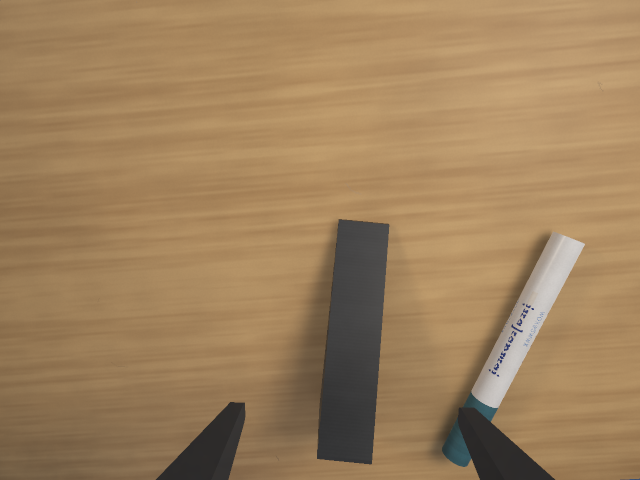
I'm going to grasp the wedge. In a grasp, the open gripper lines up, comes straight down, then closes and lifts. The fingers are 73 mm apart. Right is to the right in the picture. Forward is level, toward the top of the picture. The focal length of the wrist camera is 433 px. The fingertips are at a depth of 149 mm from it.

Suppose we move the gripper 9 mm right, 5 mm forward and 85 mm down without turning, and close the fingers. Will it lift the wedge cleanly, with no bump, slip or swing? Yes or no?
Yes
